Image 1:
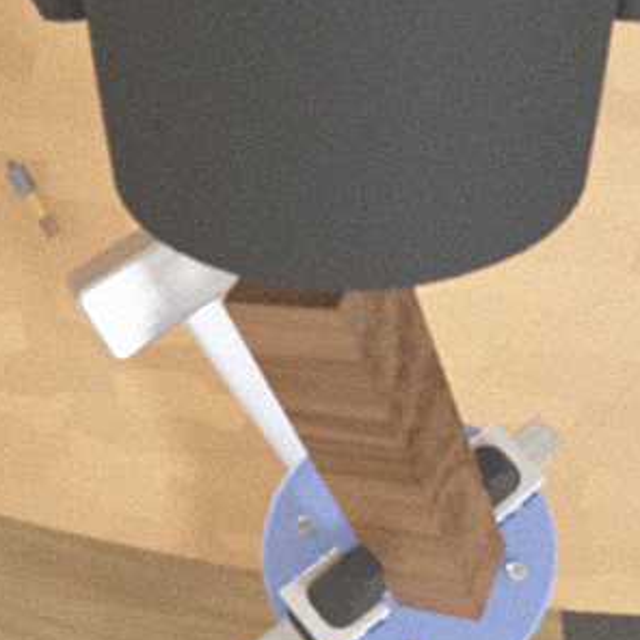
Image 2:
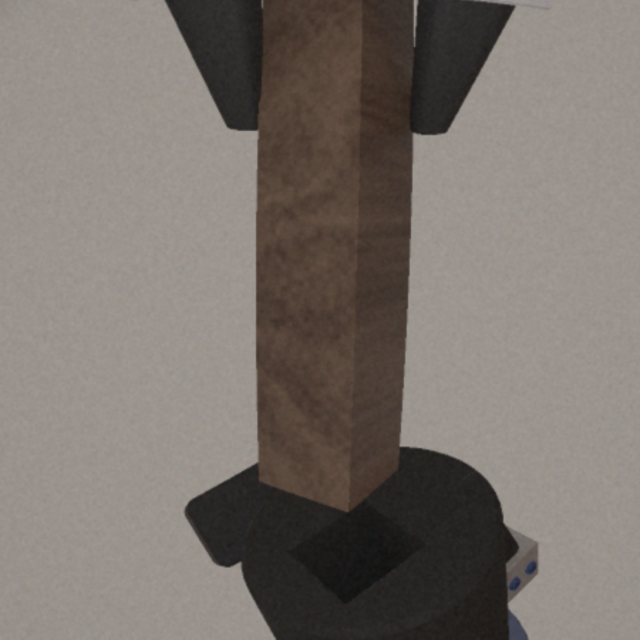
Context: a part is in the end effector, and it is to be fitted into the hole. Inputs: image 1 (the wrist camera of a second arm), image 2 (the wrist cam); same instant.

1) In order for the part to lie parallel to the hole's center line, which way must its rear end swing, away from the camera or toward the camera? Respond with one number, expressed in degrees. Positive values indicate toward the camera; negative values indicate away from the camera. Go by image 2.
9
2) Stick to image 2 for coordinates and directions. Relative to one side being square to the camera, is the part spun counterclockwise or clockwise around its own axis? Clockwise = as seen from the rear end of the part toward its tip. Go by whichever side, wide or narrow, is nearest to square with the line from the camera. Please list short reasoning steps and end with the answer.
Across its tip, its midline runs from (289, 462) to (375, 489)
Square to the camera, that would run from (279, 474) to (381, 476)
So it's rolled about 32° clockwise
So: clockwise
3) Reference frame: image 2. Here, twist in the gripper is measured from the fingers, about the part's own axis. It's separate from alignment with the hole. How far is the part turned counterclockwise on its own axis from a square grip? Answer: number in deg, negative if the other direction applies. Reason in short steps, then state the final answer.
Across its tip, its midline runs from (289, 462) to (375, 489)
Square in the fingers, that would run from (279, 474) to (381, 476)
So it's rolled about 32° clockwise
So: -32
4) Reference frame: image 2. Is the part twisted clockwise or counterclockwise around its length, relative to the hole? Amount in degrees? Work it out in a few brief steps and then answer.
Across its tip, its midline runs from (289, 462) to (375, 489)
Matched to the hole, that would run from (303, 457) to (361, 496)
So it's rolled about 23° counterclockwise
So: 23 degrees counterclockwise
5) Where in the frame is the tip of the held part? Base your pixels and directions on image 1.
(305, 259)
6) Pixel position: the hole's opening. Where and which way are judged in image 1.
(303, 133)
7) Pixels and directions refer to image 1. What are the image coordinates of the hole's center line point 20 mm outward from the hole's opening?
(308, 252)
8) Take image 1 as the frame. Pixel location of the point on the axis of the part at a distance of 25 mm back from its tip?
(357, 372)
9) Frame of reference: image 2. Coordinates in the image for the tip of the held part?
(330, 475)
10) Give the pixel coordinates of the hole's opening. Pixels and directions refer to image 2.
(354, 546)
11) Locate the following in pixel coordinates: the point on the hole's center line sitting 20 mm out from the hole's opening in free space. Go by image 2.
(334, 479)
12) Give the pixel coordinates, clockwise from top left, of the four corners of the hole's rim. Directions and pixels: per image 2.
(287, 548), (363, 498), (426, 541), (344, 602)
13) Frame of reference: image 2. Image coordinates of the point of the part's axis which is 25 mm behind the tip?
(333, 354)
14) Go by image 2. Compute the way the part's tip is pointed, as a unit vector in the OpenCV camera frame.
[-0.02, 0.99, 0.17]
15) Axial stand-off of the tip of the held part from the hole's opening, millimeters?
21.4 mm
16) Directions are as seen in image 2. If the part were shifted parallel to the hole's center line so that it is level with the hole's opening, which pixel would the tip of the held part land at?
(353, 547)
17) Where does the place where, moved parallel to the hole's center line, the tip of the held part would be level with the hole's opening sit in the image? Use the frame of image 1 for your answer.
(300, 134)
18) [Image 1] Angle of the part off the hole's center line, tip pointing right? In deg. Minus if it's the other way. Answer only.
-18
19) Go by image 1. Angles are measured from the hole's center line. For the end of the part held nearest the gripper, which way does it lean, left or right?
right
